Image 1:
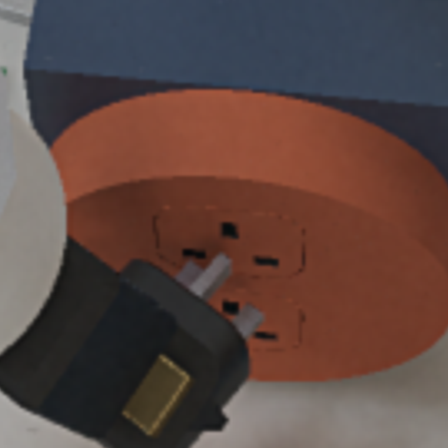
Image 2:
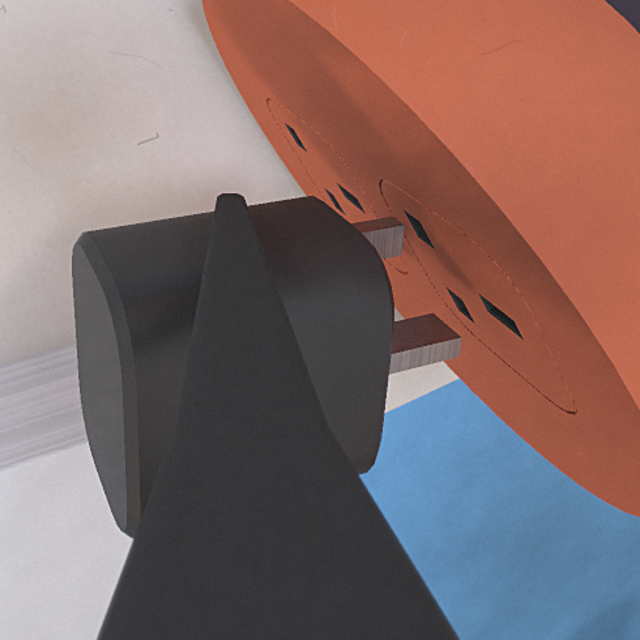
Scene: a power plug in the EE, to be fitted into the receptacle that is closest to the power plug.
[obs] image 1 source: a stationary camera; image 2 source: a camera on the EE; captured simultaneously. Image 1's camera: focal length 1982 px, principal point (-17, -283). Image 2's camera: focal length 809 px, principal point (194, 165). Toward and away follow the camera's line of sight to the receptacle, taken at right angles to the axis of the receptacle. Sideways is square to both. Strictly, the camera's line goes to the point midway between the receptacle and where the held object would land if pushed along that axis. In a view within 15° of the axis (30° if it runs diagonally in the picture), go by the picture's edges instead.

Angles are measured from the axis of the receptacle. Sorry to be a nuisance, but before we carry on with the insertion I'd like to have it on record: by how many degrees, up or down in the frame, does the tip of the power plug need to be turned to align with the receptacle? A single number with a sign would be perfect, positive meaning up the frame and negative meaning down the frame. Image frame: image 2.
+21°

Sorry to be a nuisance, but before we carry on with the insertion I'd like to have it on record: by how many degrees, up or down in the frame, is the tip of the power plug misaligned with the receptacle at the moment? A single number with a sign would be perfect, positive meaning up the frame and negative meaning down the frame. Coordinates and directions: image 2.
-21°

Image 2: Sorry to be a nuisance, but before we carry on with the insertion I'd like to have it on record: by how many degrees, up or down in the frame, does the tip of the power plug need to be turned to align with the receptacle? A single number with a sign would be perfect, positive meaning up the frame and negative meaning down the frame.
+21°

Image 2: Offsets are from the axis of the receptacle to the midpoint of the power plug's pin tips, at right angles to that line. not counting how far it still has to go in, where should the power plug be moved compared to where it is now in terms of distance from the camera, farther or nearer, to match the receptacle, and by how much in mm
nearer, 2.6 mm

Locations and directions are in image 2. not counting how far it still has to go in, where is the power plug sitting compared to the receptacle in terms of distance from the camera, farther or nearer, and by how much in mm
farther, 2.6 mm

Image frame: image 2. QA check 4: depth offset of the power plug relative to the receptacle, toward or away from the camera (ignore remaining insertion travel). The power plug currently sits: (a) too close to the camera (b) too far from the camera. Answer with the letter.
b

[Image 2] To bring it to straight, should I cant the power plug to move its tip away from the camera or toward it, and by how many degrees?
Tip toward the camera, 26°

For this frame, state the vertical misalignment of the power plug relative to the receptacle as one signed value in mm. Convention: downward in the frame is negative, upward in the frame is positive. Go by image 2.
+2.9 mm

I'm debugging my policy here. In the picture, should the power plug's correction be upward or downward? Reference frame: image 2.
Downward

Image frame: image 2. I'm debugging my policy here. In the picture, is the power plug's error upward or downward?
Upward
